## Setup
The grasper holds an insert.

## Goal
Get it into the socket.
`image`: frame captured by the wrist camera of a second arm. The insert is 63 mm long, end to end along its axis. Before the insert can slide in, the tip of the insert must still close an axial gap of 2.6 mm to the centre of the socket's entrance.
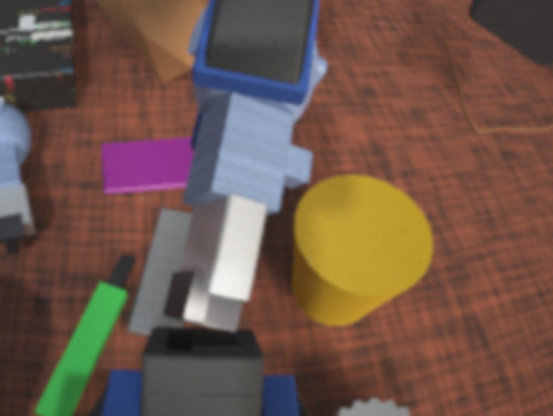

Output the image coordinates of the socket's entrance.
(203, 341)
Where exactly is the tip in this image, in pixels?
(202, 324)
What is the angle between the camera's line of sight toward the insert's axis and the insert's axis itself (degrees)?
90 deg
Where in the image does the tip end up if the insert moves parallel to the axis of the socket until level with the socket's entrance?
(201, 338)
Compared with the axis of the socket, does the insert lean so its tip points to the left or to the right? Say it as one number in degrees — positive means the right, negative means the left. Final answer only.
-11
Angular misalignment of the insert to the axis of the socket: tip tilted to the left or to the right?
left
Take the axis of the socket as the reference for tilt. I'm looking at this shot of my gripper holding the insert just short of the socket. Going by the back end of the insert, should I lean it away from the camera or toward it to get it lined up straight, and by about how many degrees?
Toward the camera, 14°
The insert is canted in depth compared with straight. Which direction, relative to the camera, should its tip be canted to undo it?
Away from the camera
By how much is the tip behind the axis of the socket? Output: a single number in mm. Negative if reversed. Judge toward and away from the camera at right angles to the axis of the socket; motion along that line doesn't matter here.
1.5
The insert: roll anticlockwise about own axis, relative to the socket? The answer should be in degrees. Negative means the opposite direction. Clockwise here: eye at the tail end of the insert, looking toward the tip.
21
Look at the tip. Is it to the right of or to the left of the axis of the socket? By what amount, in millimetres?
left, 0.3 mm
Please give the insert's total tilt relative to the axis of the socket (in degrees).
18 deg
